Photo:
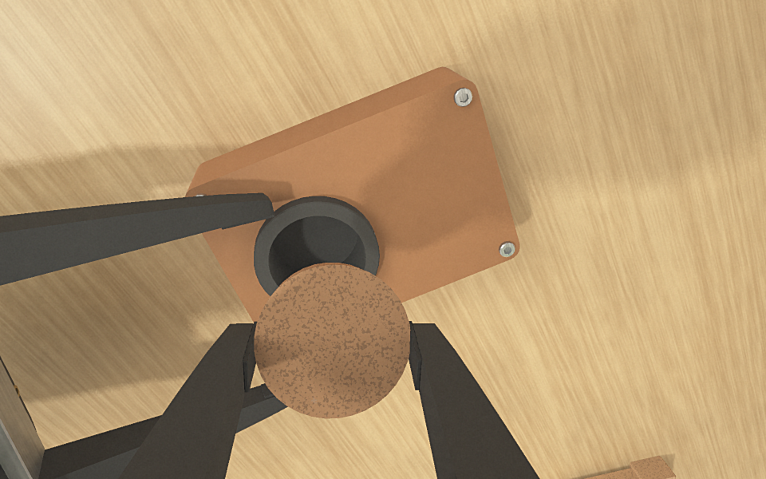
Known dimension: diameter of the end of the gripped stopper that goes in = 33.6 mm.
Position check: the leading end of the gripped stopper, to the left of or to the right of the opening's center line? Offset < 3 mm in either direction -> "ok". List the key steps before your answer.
Leading end at [328, 318], opening at [317, 260]
Gap along the axis ≈ 49.9 mm
Pushed straight in, it lands at [318, 239]
Its miss has a component of 3.0 px to the right
Scale that way ≈ 2.87 px/mm
Offset = 3.0 / 2.87 = 1.0 mm
=> ok
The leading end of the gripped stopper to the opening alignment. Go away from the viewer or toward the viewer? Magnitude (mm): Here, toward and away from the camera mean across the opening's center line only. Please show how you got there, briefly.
Leading end at [328, 318], opening at [317, 260]
Gap along the axis ≈ 49.9 mm
Pushed straight in, it lands at [318, 239]
Its miss has a component of 20.6 px toward the viewer
Scale that way ≈ 2.55 px/mm
Offset = 20.6 / 2.55 = 8.1 mm
=> 8.1 mm away
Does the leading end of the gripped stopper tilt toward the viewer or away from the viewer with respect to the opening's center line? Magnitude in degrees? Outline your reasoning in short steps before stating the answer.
If it were straight, the gripped stopper would be seen about 33° from end-on
It's seen about 13° from end-on
Its rear end leans 33 - 13 = 20° toward the viewer, so its leading end points away from the viewer
=> 20° away
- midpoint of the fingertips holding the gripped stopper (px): [333, 334]
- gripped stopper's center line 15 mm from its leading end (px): [331, 332]
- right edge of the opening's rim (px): [365, 254]
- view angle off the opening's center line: 27°
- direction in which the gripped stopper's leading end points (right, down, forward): [-0.15, -0.09, 0.98]
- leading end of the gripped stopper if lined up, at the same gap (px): [327, 344]
